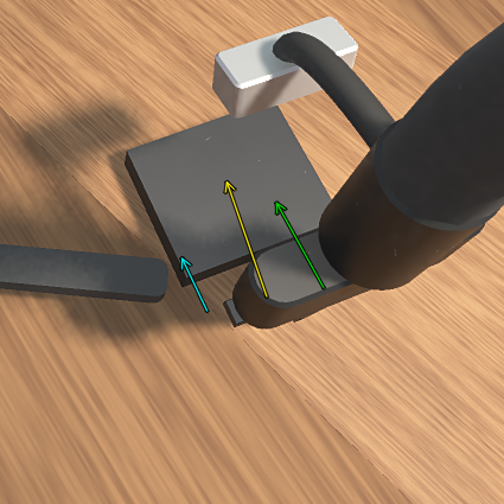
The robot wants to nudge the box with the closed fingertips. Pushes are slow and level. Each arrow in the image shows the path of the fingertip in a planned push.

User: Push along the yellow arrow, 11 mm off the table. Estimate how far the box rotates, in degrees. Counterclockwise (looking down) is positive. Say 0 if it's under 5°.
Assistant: 0
